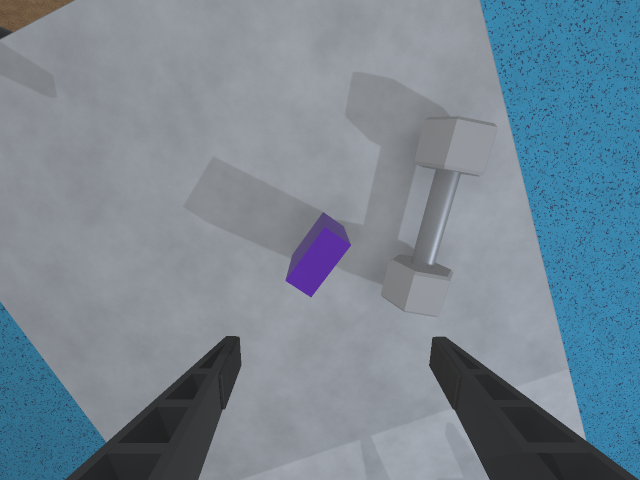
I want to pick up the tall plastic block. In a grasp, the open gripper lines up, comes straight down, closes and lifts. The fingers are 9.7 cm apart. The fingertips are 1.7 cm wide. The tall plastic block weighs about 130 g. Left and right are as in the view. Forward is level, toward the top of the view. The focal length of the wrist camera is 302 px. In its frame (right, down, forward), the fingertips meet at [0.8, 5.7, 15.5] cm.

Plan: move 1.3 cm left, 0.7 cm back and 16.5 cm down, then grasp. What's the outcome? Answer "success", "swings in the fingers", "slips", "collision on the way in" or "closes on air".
success

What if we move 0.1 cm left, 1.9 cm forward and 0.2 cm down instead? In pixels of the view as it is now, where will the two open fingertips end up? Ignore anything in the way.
[237, 315] and [430, 315]

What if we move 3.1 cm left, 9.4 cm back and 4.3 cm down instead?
[221, 428] and [354, 428]

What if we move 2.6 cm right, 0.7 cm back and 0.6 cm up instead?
[291, 369] and [485, 370]

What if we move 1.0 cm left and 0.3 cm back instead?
[222, 356] and [411, 356]
